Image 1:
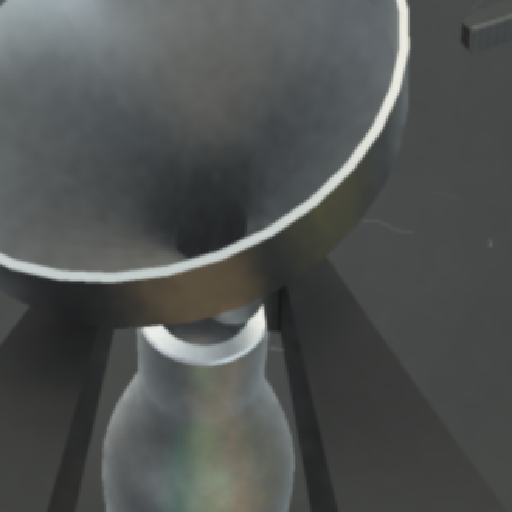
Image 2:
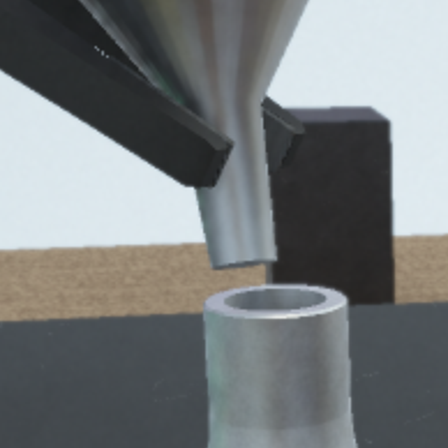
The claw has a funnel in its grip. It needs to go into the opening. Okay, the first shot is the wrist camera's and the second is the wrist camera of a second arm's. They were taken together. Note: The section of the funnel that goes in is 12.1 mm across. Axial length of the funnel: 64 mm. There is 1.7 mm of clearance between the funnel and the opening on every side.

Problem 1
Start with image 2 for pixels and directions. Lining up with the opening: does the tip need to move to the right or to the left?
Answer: right

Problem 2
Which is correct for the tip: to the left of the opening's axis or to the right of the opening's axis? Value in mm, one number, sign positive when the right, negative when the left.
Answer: -4.4

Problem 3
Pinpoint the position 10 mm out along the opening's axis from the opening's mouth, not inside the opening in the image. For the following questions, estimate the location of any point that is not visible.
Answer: [272, 233]

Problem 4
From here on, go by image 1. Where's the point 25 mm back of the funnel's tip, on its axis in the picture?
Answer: [205, 218]

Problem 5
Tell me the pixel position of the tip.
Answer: [233, 294]

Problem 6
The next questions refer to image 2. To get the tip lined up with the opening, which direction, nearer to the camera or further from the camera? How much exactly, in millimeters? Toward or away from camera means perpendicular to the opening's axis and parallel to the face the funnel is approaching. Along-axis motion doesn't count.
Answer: further, 2.6 mm

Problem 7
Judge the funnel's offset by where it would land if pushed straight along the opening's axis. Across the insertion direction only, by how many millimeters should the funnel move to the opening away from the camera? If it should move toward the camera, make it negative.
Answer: +2.6 mm

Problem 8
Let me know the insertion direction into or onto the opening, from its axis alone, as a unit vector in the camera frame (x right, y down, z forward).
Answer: [0.00, 0.96, 0.30]

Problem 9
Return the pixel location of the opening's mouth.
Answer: [275, 299]

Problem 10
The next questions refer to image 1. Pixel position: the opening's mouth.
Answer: [203, 303]

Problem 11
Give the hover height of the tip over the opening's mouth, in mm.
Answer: 6.0 mm

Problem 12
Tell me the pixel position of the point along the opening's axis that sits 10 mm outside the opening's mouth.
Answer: [205, 264]

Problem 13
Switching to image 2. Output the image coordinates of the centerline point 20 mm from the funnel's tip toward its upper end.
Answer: [223, 129]

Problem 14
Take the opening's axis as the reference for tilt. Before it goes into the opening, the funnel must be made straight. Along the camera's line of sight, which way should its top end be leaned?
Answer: Toward the camera

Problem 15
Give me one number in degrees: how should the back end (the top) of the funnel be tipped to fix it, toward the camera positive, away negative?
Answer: +16°

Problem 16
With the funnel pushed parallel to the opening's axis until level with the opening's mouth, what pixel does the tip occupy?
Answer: [246, 304]

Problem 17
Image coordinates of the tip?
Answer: [244, 264]

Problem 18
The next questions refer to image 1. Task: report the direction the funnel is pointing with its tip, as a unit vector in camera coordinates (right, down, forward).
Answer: [0.17, 0.59, 0.79]

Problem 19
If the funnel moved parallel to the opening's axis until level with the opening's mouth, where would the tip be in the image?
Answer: [231, 317]

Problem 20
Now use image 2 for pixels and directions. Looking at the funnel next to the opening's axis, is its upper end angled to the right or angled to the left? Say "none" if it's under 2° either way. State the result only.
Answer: left

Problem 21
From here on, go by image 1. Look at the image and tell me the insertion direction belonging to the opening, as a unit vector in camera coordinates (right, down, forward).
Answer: [-0.02, 0.77, 0.64]

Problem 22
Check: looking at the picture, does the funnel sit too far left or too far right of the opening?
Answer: Too far right

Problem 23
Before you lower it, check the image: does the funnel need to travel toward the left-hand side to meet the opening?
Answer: Yes
